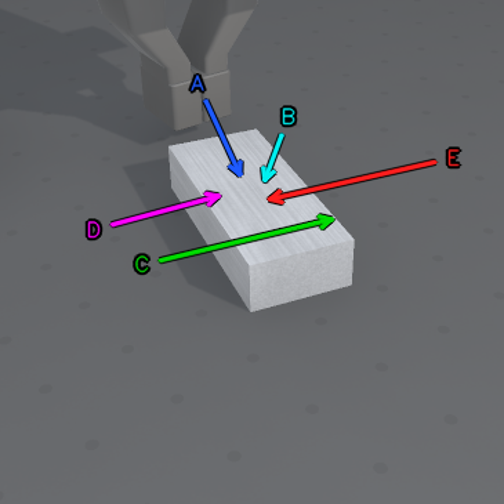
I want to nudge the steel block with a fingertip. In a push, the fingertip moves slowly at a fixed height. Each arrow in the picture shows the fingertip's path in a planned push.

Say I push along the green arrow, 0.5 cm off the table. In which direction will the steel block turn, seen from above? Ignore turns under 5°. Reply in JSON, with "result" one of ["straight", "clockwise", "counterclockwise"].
{"result": "counterclockwise"}

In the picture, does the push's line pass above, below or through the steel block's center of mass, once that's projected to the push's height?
Below it

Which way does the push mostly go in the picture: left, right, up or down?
right
